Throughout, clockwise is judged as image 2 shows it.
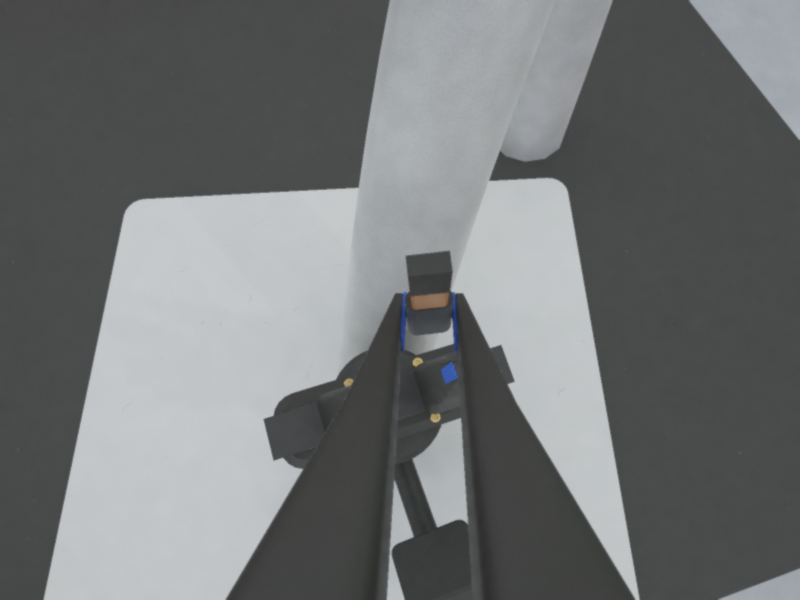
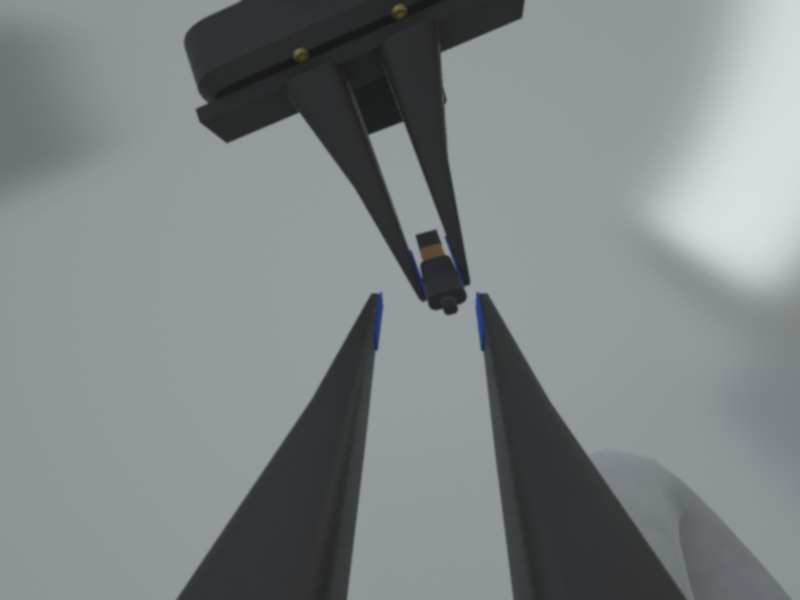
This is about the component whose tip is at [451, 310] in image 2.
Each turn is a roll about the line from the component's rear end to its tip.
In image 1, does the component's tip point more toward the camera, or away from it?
Away
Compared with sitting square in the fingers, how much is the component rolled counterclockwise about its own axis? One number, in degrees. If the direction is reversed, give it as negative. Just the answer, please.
-6.4
